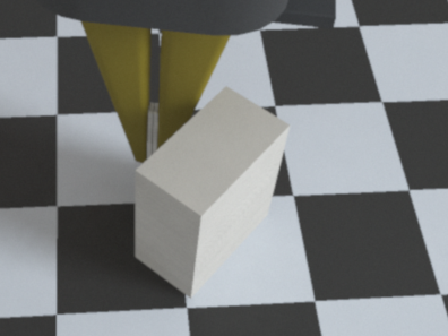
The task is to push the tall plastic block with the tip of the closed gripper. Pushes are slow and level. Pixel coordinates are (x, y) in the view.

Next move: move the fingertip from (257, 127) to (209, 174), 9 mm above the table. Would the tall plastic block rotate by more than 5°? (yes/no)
yes
